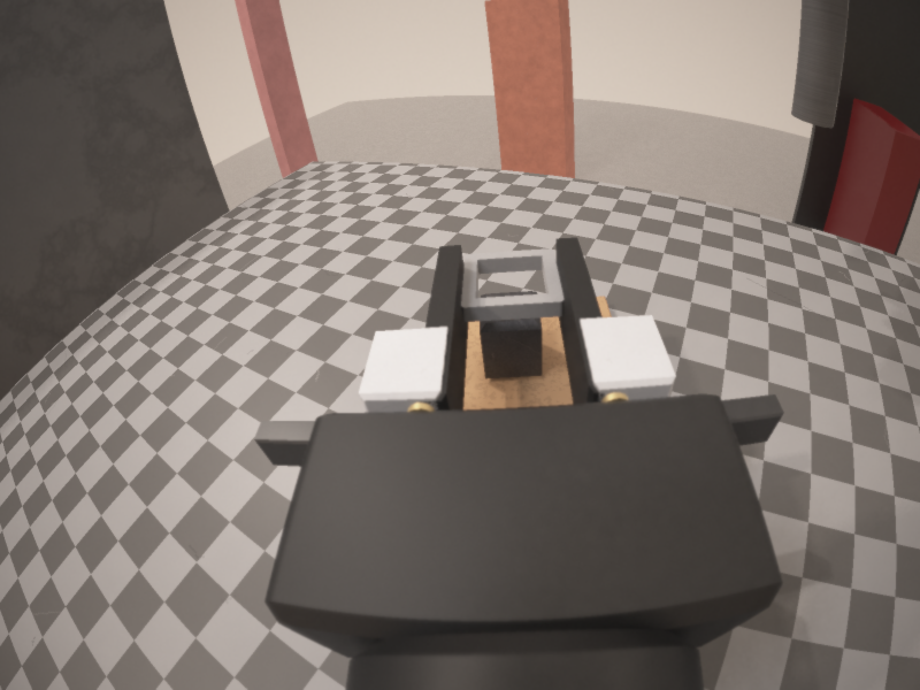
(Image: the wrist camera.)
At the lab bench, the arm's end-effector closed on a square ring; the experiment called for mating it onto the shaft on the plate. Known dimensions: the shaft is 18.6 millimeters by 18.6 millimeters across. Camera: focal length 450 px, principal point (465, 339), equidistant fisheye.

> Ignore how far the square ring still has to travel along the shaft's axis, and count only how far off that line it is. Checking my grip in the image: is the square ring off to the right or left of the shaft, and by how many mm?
Right, 1.0 mm
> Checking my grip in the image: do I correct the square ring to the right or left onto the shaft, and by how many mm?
Left, 1.0 mm
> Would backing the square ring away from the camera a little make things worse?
No
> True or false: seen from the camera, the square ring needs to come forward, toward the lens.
False
